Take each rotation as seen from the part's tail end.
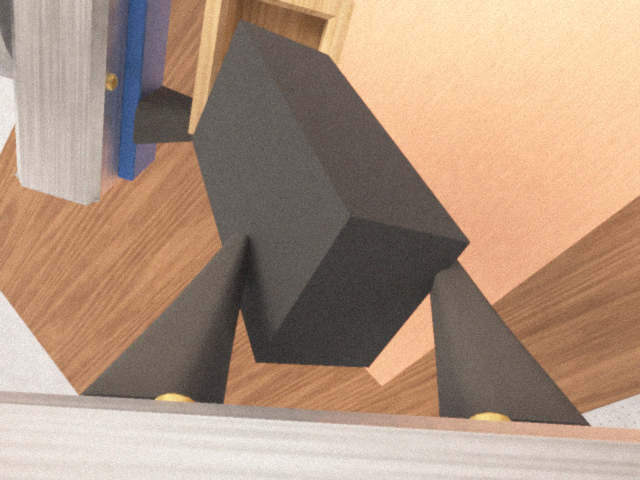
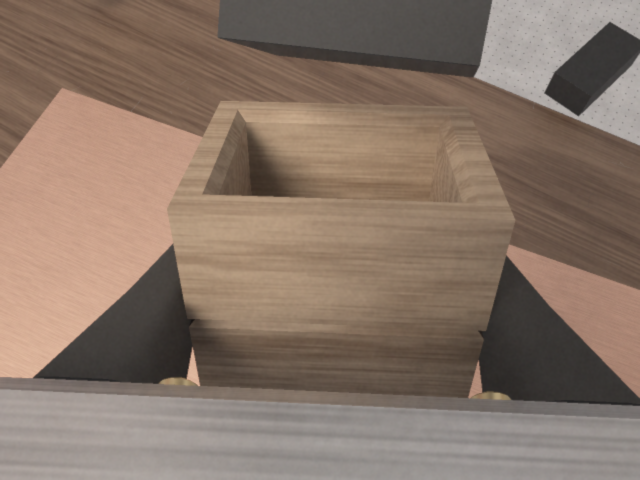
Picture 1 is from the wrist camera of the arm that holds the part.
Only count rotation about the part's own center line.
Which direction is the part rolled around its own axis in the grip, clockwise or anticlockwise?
Clockwise
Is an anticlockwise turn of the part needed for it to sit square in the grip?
Yes
